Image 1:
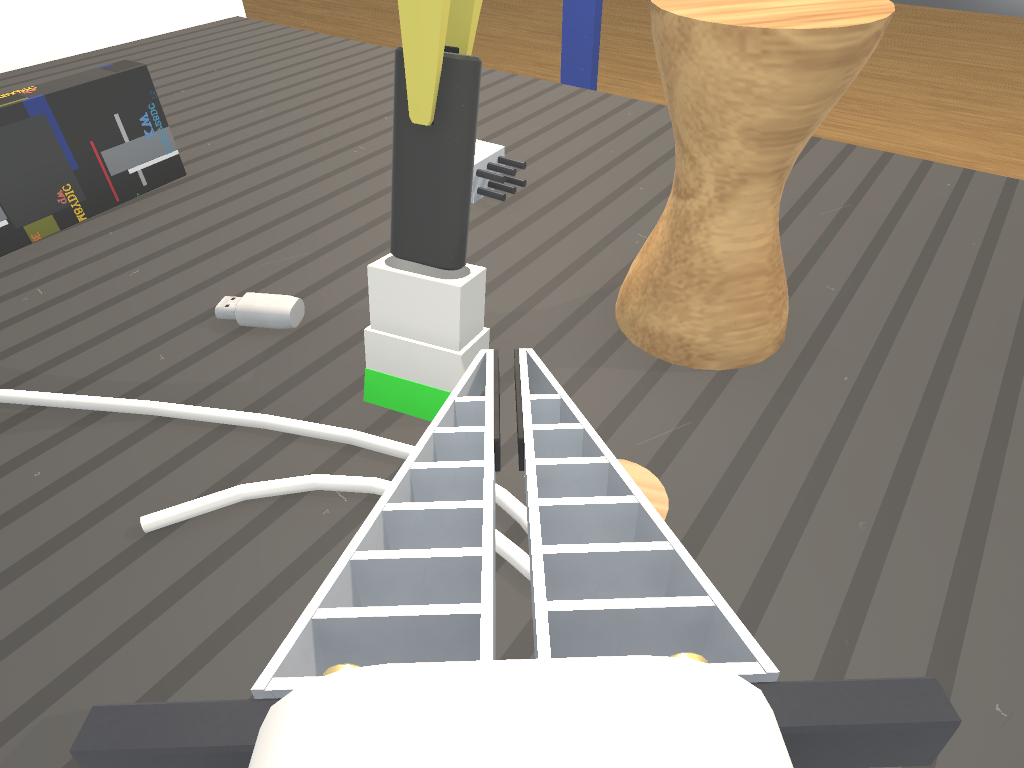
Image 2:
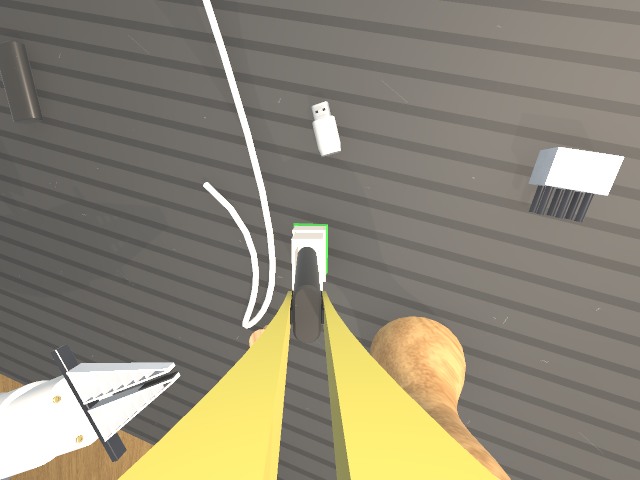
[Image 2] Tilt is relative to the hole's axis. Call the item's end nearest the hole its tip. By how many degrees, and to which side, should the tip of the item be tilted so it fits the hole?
4.0° to the right
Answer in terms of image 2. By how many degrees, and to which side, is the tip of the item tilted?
4.0° to the left
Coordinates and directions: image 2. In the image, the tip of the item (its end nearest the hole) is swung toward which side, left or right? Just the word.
left
